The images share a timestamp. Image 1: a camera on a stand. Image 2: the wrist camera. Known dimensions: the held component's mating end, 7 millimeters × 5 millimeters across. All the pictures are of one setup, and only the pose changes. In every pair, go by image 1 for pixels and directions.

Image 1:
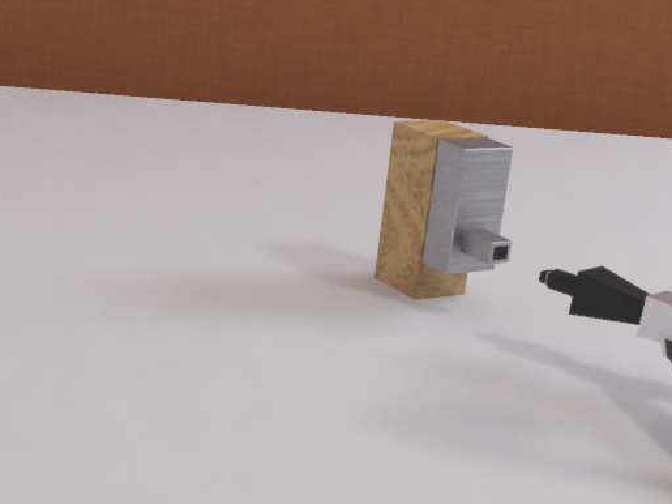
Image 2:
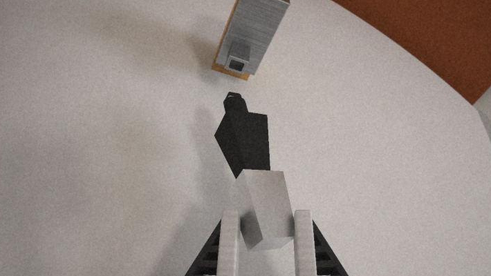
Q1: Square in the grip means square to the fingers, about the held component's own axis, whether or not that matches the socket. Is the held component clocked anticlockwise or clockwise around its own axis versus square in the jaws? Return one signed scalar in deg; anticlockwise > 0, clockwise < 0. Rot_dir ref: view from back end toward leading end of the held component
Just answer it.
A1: -27

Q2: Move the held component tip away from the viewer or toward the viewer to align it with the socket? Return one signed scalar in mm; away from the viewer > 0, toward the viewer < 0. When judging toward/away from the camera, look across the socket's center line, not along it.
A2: -1.1
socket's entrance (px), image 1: (500, 252)

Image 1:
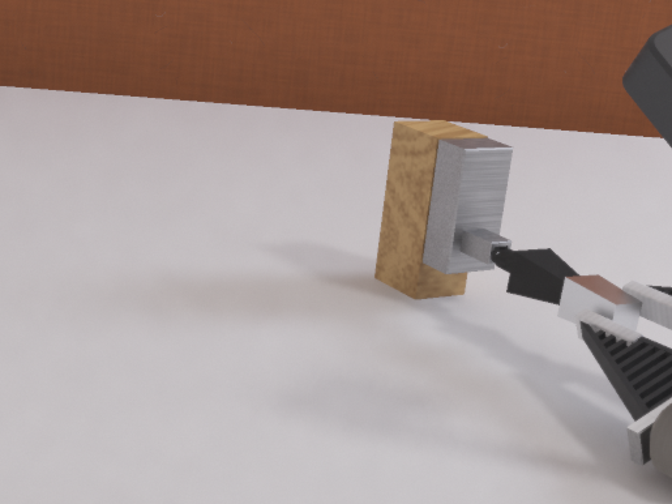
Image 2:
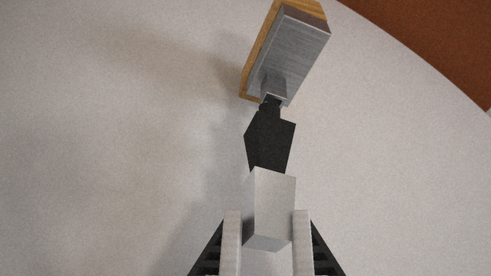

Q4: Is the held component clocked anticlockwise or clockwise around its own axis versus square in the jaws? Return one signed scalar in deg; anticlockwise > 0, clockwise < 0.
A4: -23

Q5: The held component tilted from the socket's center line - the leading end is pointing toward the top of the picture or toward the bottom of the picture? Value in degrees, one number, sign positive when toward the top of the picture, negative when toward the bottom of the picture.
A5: 1

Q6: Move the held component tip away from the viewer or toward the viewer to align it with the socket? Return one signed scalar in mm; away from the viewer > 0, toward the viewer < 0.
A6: 1.5
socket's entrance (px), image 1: (500, 252)
